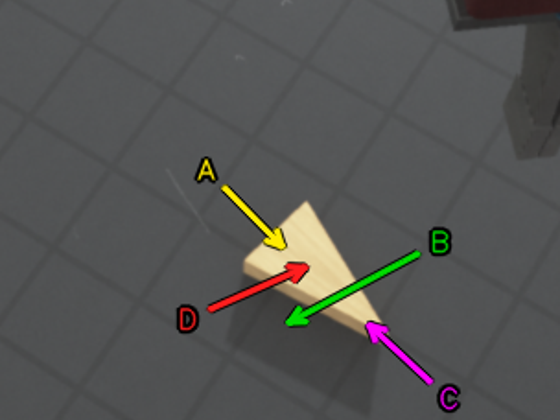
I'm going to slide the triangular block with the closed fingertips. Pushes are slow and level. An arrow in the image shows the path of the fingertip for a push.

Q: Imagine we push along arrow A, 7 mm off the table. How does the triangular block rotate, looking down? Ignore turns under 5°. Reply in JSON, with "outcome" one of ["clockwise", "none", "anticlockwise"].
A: {"outcome": "none"}
